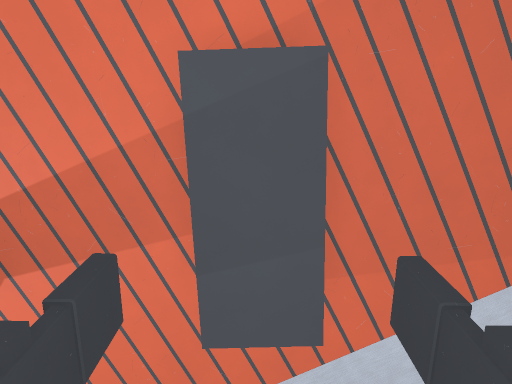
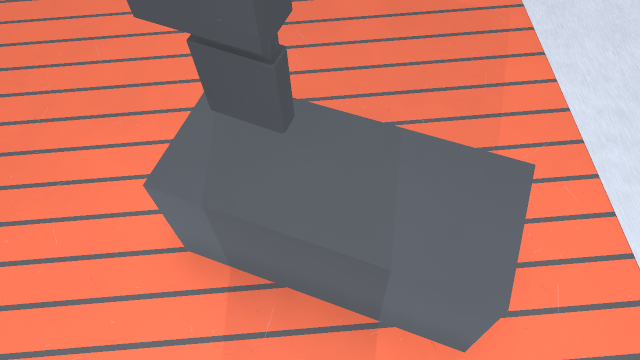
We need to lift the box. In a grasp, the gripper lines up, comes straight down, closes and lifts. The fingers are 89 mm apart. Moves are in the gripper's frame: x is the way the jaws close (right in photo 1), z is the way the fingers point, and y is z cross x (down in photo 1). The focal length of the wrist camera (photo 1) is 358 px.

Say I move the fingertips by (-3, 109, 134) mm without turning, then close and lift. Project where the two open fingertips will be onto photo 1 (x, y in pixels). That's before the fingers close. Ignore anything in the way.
(195, 326) and (311, 327)

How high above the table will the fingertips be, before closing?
59 mm

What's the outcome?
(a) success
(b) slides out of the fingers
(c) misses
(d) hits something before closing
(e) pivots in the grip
d

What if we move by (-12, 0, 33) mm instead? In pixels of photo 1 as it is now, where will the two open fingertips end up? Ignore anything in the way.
(121, 247) and (335, 249)

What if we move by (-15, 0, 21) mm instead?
(102, 260) and (335, 262)

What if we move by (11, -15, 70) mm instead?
(190, 191) and (367, 192)

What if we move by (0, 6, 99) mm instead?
(183, 213) and (331, 214)

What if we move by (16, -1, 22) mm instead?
(183, 258) and (414, 260)

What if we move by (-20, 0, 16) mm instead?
(82, 266) and (323, 268)

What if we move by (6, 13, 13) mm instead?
(154, 300) and (393, 303)

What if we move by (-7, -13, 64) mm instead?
(153, 198) and (334, 199)
